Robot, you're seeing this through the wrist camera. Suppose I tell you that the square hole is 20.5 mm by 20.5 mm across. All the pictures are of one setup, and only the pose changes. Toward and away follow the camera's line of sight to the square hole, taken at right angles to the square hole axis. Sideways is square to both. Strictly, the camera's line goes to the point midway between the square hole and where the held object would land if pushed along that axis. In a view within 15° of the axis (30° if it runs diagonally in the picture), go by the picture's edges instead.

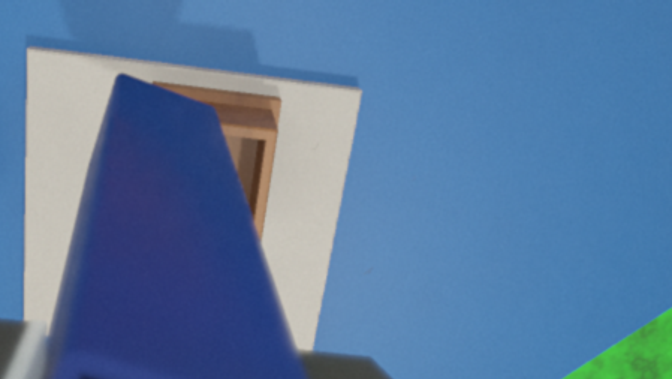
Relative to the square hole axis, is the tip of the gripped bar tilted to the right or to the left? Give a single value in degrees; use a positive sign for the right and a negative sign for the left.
-4
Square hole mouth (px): (209, 184)
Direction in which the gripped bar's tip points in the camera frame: [-0.08, -0.48, 0.87]

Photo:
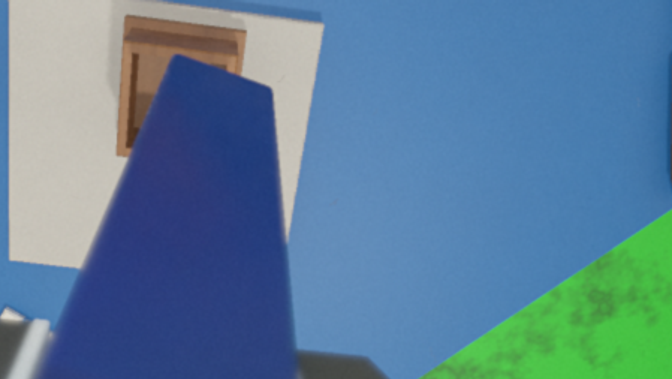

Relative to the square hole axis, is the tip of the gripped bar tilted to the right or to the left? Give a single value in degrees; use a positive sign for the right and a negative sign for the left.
2
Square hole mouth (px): (175, 107)
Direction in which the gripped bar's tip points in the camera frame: [0.03, -0.51, 0.86]

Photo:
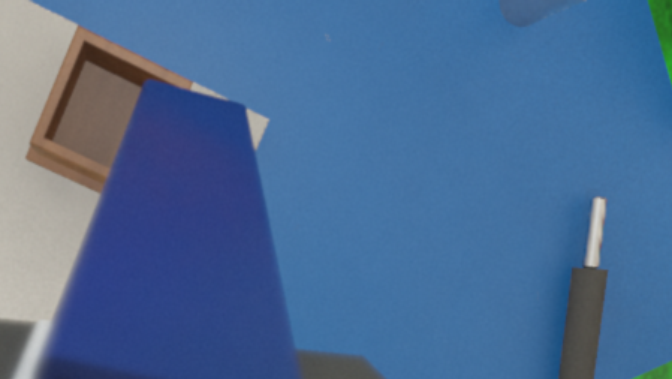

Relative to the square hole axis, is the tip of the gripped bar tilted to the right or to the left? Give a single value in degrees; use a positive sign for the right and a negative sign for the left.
7
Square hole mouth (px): (111, 112)
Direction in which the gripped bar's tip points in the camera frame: [-0.02, -0.47, 0.88]

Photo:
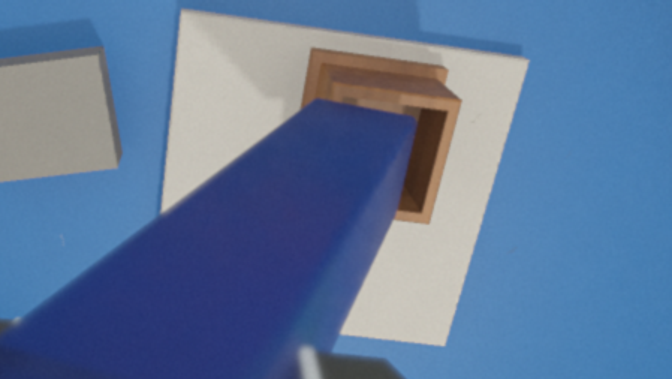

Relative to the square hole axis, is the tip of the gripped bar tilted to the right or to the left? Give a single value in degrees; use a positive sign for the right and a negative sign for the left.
14
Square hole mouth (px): (383, 157)
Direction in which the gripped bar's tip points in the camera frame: [0.30, -0.43, 0.85]

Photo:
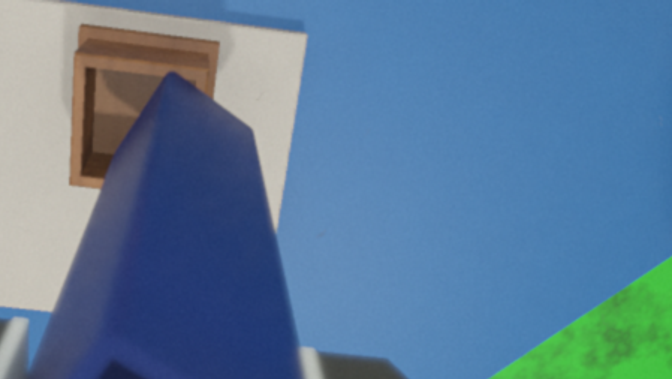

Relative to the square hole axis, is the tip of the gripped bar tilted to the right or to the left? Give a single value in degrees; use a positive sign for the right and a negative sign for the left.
0
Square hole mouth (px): (136, 129)
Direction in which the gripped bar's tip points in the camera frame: [-0.02, -0.47, 0.88]

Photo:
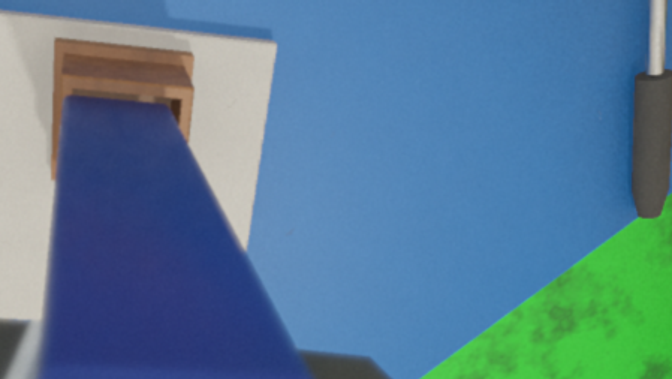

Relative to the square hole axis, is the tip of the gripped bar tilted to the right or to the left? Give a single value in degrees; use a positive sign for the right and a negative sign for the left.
-1
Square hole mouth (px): (124, 147)
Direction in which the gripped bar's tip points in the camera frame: [-0.15, -0.45, 0.88]

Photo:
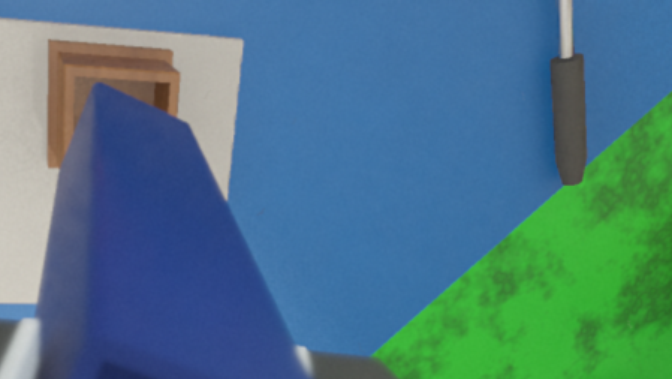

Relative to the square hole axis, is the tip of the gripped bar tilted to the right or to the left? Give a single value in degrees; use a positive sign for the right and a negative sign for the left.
6
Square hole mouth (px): (120, 128)
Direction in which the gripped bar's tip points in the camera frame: [-0.13, -0.46, 0.88]

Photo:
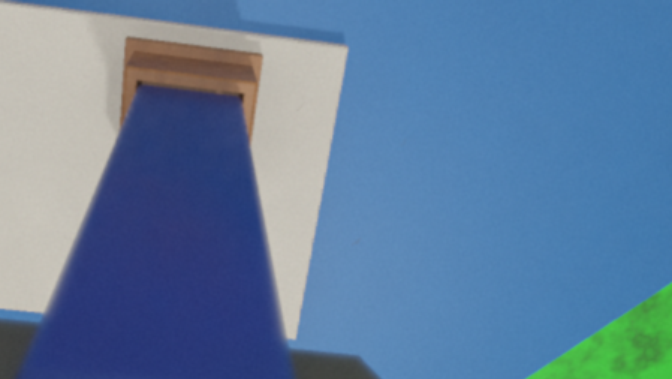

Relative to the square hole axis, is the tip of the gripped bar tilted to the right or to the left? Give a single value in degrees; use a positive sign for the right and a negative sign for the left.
0
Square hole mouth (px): (185, 141)
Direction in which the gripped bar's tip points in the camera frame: [-0.02, -0.47, 0.88]
